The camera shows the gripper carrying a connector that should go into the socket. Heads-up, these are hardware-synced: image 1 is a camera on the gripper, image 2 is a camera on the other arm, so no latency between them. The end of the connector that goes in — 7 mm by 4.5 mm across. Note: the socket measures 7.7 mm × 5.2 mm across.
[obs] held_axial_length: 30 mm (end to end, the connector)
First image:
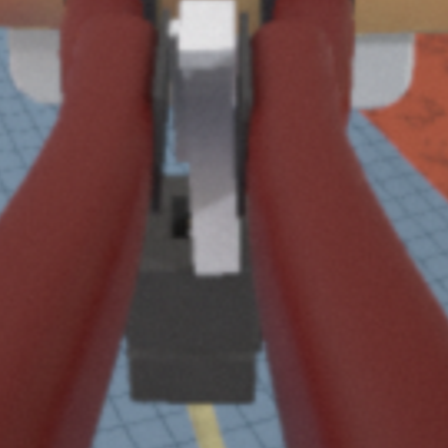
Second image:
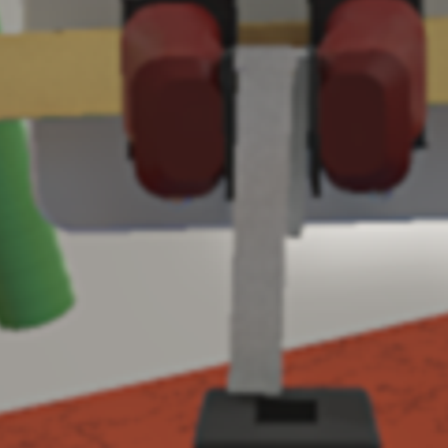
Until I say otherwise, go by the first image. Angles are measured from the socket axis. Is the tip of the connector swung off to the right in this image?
Yes.

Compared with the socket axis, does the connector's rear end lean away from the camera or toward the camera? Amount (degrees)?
3° toward

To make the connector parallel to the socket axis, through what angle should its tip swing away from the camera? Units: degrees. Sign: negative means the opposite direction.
-3

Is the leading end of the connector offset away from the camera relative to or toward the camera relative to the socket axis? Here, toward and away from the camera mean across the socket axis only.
Toward

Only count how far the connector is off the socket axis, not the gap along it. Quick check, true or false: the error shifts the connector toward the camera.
True
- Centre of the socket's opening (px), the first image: (193, 217)
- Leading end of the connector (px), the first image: (217, 252)
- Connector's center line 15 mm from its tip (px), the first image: (212, 145)
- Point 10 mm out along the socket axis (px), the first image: (192, 146)
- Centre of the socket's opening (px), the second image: (286, 411)
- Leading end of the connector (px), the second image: (255, 387)
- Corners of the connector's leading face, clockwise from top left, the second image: (230, 379), (280, 380), (280, 396), (228, 394)
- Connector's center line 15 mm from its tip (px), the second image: (260, 217)
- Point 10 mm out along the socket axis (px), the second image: (286, 293)
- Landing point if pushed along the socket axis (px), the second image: (255, 392)
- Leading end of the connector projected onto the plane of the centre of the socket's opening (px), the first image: (217, 255)
